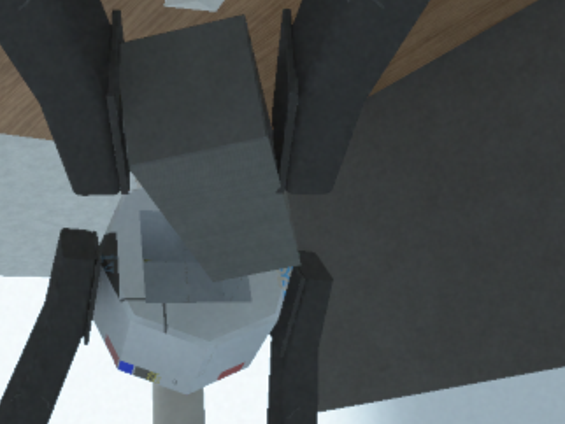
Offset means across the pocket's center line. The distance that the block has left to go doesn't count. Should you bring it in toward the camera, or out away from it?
Out away from it
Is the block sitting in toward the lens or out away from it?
in
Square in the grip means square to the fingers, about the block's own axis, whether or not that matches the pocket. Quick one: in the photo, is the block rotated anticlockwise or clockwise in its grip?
It's rotated anticlockwise in its grip.
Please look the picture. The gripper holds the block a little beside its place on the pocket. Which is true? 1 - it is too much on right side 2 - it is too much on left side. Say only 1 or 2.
1
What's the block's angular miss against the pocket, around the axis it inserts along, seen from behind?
3 degrees counterclockwise
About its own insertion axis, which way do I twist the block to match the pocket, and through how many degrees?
Clockwise, through 3 degrees.
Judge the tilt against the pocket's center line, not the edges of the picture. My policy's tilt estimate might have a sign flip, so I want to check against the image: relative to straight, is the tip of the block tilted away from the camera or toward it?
The tip is tilted away from the camera.
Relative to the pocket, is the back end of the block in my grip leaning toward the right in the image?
No
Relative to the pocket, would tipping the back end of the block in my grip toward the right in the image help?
Yes
